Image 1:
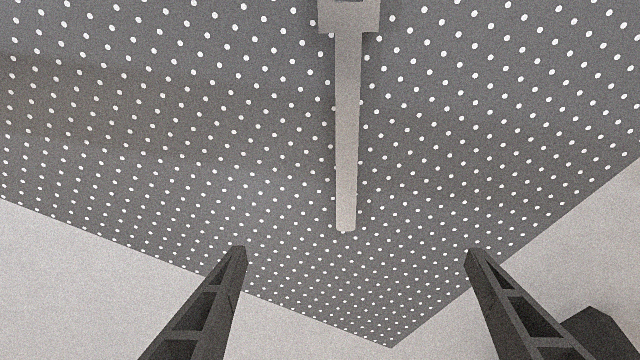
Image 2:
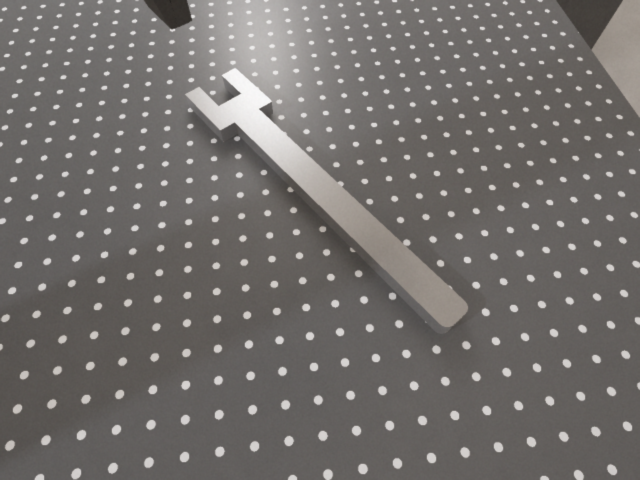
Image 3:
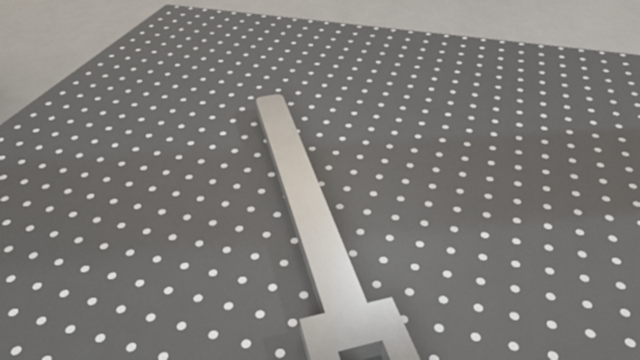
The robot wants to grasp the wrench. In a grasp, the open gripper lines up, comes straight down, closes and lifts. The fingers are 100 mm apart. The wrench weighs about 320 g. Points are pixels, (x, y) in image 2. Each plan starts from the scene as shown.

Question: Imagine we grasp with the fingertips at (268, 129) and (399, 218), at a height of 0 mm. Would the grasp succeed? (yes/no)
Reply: no

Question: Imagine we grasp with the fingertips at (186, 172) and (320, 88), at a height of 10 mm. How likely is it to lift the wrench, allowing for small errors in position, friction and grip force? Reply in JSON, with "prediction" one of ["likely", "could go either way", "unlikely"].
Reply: {"prediction": "could go either way"}

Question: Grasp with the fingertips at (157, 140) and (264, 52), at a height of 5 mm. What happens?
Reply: It swings in the fingers, since they grip too far from its center of mass.

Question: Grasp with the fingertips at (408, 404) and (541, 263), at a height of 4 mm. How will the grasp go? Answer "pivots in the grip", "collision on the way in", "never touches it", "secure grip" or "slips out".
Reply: never touches it
